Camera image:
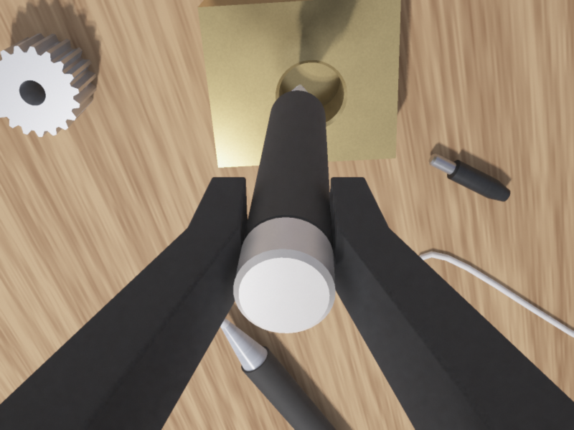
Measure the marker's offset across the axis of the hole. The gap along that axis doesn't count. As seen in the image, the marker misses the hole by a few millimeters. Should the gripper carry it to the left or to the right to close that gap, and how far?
To the right, 3.9 mm
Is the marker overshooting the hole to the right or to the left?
left
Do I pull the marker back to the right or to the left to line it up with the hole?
right
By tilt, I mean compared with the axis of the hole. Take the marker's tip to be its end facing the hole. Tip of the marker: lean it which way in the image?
Left
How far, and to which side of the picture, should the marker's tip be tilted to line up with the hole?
2° to the left
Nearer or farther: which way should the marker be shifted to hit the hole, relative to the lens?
Farther
